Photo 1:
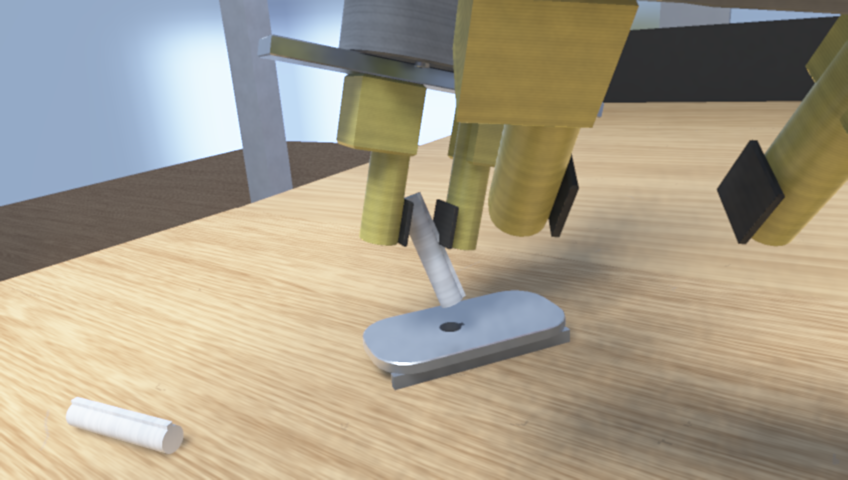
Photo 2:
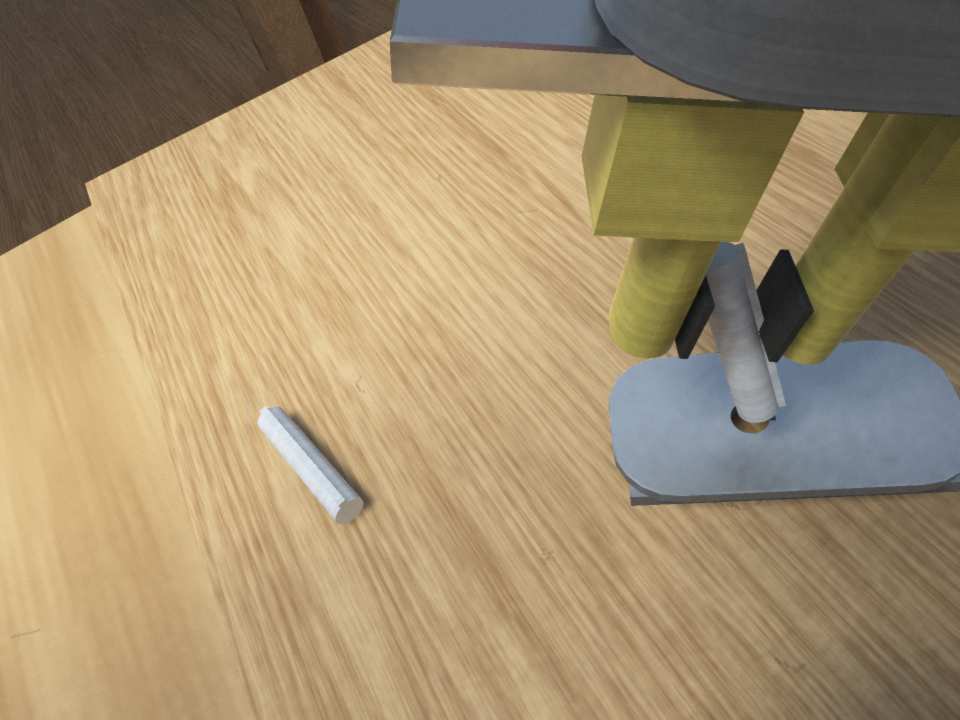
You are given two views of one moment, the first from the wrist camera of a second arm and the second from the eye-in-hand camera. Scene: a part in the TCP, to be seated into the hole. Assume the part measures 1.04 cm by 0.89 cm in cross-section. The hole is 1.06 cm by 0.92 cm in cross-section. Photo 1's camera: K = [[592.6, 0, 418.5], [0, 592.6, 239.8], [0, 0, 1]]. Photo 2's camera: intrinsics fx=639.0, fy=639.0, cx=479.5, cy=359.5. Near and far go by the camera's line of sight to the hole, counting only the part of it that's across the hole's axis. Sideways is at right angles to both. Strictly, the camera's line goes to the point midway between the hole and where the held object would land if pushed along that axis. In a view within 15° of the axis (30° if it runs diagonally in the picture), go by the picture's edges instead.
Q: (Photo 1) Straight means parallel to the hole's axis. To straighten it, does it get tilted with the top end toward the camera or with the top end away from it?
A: Top toward

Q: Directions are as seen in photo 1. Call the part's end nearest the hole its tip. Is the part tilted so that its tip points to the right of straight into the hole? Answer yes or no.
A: yes

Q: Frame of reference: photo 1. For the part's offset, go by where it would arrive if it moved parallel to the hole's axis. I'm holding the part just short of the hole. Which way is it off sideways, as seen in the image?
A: Right.

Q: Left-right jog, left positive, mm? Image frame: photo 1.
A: 1.1 mm

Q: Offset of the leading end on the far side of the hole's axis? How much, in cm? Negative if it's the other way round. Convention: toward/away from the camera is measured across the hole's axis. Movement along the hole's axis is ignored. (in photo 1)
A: -0.50

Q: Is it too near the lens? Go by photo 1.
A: Yes
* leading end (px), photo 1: (451, 302)
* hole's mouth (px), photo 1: (450, 326)
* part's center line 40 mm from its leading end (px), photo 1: (410, 208)
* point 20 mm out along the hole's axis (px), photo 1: (448, 281)
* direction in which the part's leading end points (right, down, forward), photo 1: [0.40, 0.90, 0.17]
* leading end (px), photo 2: (757, 408)
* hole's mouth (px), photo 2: (749, 417)
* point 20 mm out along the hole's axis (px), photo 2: (762, 373)
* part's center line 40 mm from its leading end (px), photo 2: (717, 272)
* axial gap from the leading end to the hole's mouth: 1.32 cm
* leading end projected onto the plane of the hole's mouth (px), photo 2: (749, 435)
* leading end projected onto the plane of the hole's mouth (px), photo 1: (453, 332)
